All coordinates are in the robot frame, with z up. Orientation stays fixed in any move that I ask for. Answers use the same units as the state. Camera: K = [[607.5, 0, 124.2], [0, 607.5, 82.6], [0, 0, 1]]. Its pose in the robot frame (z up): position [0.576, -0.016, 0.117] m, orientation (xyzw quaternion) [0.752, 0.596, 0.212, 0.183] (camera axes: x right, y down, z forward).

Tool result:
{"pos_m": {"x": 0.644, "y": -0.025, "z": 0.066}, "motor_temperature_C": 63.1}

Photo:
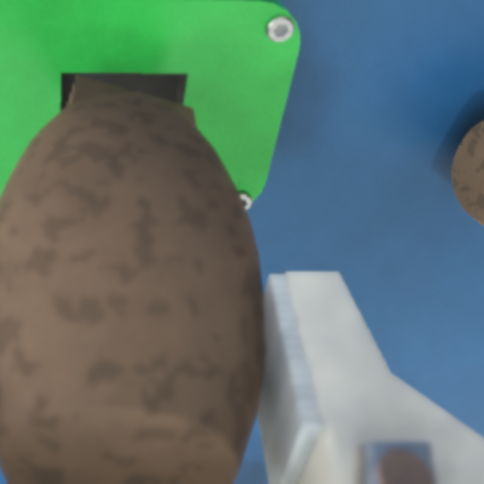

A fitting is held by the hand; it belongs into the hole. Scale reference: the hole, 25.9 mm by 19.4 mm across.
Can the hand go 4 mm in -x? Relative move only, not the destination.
{"x": -0.004, "y": 0.000, "z": 0.000}
